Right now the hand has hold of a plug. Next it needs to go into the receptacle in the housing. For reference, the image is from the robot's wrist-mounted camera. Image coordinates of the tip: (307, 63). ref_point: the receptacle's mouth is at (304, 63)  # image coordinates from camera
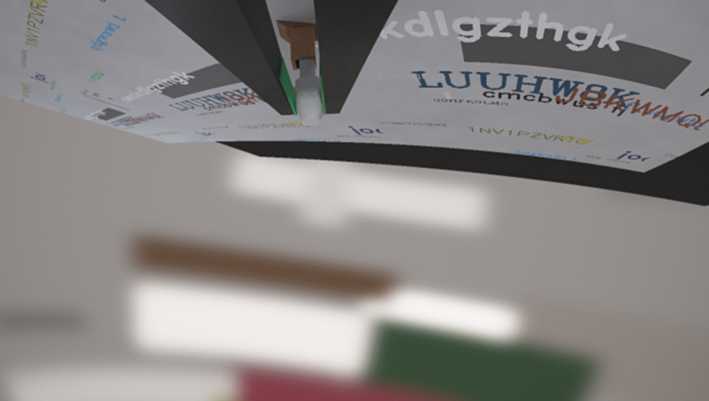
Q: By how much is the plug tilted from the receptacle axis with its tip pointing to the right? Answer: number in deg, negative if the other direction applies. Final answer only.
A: 0.0
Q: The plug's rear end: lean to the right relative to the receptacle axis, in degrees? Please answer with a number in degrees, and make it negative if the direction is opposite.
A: 0.0
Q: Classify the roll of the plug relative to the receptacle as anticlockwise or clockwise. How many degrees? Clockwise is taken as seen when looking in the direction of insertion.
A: Can't tell exactly from this view: probably between 24.0° clockwise and 6.0° anticlockwise. I'd look again from closer, or from another side.
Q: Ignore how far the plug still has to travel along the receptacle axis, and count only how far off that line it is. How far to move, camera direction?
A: 2.5 mm away from the camera.
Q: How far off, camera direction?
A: 2.5 mm too close to the camera.
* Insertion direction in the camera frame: [-0.09, -0.99, 0.04]
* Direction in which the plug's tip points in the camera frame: [-0.11, -0.98, 0.15]
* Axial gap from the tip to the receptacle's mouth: 1.6 mm
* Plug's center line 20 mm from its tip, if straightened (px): (309, 99)
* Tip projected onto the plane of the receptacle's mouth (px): (307, 60)
